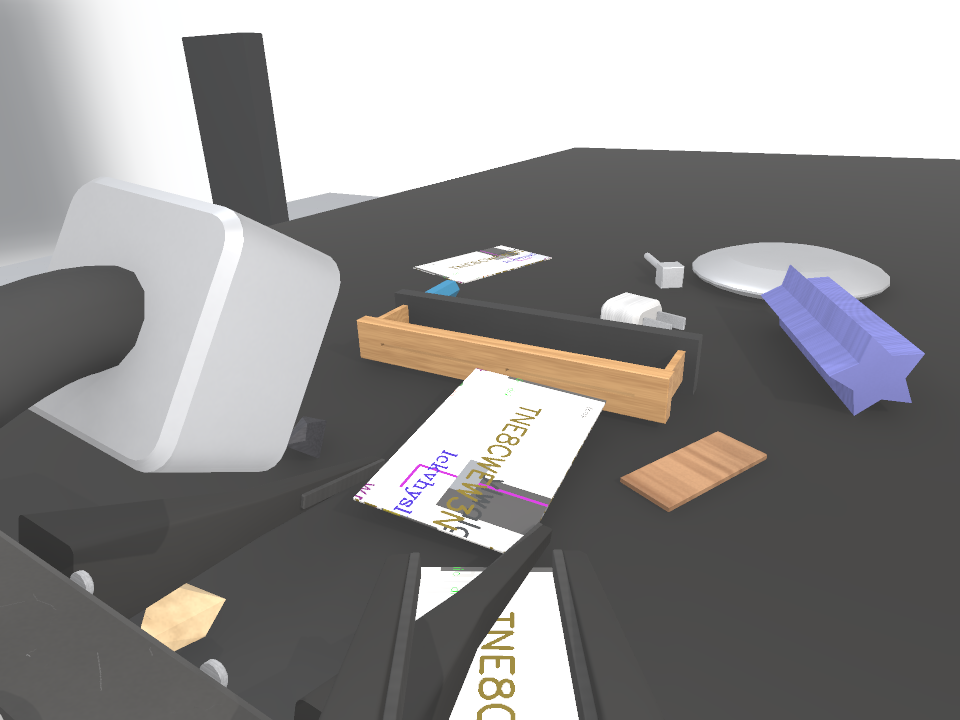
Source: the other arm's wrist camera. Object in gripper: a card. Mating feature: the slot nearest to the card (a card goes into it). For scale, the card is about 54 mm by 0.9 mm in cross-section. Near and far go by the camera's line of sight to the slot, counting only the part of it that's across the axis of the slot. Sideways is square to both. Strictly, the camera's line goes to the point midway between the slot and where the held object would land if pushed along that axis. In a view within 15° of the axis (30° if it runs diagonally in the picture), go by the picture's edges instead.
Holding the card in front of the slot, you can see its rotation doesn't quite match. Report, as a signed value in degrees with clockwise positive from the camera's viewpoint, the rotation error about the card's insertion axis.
+5 degrees

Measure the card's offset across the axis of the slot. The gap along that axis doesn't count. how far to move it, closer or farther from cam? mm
closer, 3.5 mm

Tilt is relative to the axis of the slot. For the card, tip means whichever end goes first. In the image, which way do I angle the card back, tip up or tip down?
Tip down

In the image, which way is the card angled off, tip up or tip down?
Tip up

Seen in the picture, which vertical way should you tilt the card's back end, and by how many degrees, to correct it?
Up, 6°

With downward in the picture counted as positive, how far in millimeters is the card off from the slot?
-7.2 mm
